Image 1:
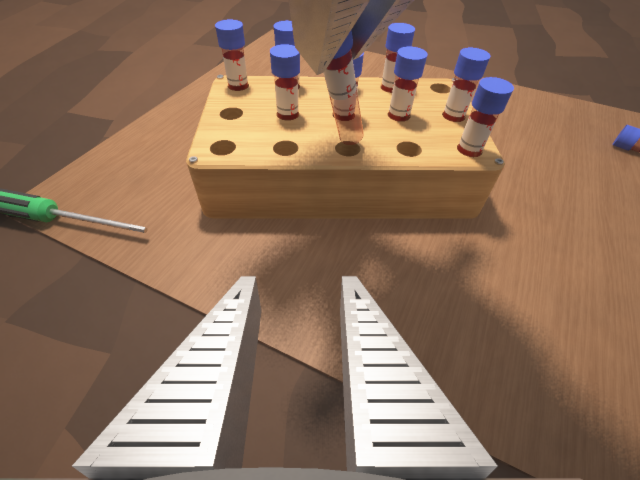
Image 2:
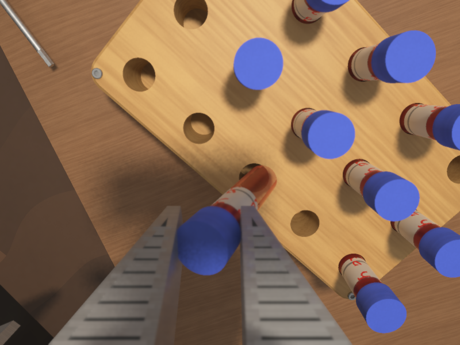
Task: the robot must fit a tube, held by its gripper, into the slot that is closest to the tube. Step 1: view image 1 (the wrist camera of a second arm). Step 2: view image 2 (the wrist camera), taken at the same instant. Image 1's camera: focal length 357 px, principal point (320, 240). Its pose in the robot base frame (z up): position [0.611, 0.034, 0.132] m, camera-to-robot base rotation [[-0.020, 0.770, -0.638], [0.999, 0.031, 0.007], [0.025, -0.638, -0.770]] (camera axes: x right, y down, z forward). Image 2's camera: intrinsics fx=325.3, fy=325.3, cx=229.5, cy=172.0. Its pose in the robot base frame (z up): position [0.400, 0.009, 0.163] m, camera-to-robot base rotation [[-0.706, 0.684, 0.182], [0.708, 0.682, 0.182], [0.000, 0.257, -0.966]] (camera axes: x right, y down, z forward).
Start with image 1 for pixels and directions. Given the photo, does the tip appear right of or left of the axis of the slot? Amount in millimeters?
right, 1.6 mm
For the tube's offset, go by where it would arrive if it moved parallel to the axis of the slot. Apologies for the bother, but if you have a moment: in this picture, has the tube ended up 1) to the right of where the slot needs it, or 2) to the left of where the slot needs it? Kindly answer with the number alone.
1
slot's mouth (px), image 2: (254, 177)
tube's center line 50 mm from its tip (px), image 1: (338, 68)
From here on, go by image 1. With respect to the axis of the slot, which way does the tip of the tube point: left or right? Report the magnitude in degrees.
right, 12°
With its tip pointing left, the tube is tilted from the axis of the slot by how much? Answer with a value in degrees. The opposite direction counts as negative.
-12
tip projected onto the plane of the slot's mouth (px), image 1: (350, 145)
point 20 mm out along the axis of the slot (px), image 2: (257, 189)
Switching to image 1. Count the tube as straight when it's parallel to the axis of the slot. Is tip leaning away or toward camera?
away
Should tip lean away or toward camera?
toward
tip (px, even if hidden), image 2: (262, 179)
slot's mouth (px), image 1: (347, 148)
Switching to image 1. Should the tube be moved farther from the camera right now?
No
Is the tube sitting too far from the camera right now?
Yes
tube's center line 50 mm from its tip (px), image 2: (228, 216)
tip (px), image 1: (351, 136)
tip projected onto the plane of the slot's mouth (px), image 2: (261, 175)
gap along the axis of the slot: 6.3 mm
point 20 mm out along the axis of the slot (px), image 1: (350, 119)
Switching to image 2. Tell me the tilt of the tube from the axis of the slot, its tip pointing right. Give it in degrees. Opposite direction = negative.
19
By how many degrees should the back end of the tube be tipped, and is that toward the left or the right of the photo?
19°, toward the right.
